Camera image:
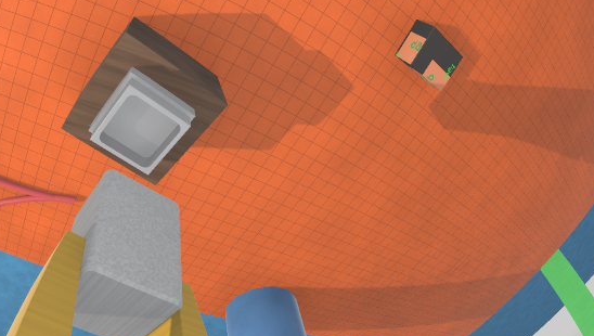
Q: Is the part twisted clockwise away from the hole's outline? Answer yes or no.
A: No
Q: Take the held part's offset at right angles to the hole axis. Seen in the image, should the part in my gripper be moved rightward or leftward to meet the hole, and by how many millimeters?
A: Rightward, 1.0 mm
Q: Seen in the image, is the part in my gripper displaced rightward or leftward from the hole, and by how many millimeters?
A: Leftward, 1.0 mm
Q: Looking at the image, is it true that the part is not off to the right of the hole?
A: Yes
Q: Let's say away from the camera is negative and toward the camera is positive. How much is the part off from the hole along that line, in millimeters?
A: -1.6 mm
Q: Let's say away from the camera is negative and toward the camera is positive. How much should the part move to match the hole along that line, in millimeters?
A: +1.6 mm
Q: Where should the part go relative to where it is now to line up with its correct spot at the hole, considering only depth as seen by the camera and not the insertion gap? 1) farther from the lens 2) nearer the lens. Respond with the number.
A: 2
